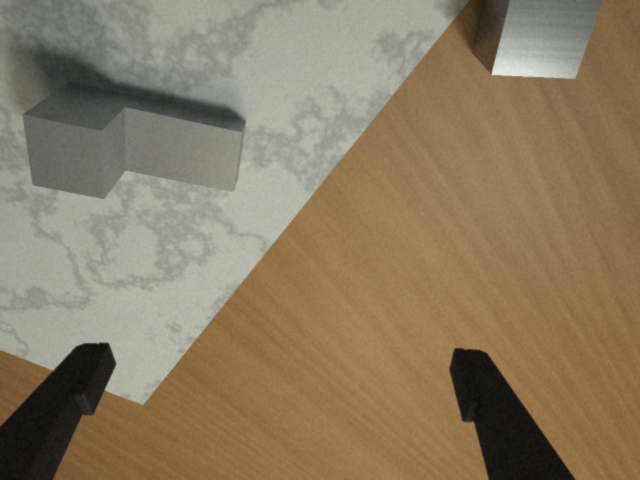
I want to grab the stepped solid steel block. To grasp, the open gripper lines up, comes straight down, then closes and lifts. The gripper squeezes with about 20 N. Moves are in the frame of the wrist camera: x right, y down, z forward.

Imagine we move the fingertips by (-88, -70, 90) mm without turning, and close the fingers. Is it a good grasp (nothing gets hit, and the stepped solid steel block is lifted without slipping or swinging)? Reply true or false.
true
